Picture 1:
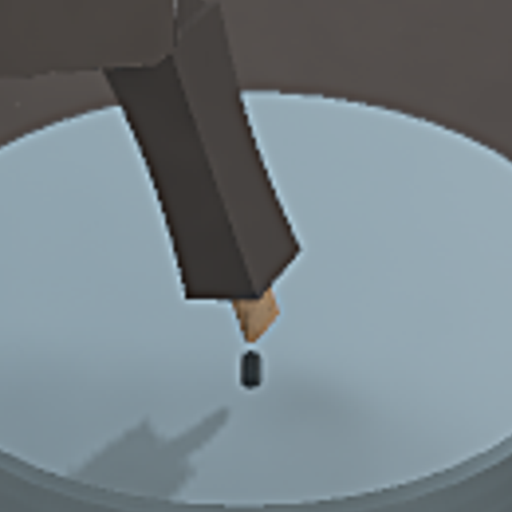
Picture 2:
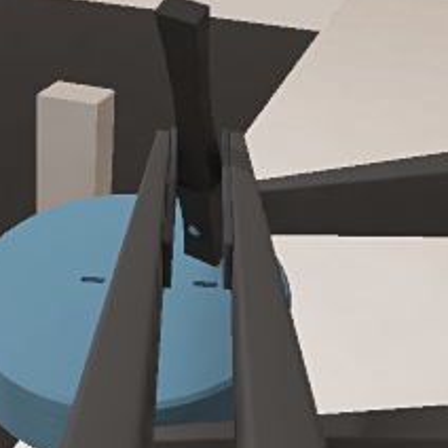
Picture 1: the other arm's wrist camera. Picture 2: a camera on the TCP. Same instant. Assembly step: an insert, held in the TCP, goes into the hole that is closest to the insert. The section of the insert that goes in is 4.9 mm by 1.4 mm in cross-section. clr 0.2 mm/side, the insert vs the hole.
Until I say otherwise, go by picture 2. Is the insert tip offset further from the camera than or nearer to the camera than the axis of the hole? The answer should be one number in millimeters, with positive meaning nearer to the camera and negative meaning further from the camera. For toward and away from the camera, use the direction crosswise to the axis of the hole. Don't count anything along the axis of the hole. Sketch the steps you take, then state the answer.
Picture 2: tip at x=210, y=262, hole at x=205, y=284
Picture 1: tip at x=262, y=326, hole at x=251, y=369
Let g be the gap along the axis, d the offset away from picture 2's camera, and s the offset to the right in picture 2
s ≈ 0.7 mm
In picture 2 it looks 4.6 mm out along the axis: 0.77 g + 0.64 d = 4.6
In picture 1 it looks 1.0 mm across the axis (right is positive): 1.0 d - 0.03 s = 1.0
Solving: g = 5.1 mm, d = 1.0 mm
Final answer: -1.0

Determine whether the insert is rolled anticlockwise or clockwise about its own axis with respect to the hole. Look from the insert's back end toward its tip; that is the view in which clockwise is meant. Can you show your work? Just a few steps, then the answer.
Across its tip, its midline runs from x=200, y=257 to x=220, y=266
Matched to the hole, that would run from x=198, y=262 to x=221, y=261
So it's rolled about 29° clockwise
Final answer: clockwise

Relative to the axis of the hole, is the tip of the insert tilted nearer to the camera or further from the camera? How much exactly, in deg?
further, 17°

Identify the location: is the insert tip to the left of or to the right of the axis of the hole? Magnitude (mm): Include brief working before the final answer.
Tip at x=210, y=262, hole at x=205, y=284
Gap along the axis ≈ 5.2 mm
Pushed straight in, it lands at x=209, y=281
Its miss has a component of 3.3 px to the right
Scale that way ≈ 4.77 px/mm
Offset = 3.3 / 4.77 = 0.7 mm
Final answer: right, 0.7 mm

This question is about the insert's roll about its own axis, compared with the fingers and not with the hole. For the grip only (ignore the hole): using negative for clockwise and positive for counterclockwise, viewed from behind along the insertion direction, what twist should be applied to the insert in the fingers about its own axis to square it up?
28°

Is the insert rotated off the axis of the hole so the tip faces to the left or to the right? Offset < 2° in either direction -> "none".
right

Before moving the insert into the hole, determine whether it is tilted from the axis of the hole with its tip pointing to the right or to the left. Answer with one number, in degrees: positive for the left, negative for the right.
-5
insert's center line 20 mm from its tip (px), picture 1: x=188, y=117
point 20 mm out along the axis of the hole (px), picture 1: x=251, y=171
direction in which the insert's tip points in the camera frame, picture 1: [0.30, 0.84, 0.46]
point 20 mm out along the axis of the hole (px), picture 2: x=209, y=205
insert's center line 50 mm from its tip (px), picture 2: x=191, y=92
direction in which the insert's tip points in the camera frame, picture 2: [0.08, 0.69, 0.72]
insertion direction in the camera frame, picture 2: [-0.03, 0.87, 0.49]
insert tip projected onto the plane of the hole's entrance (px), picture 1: x=262, y=375
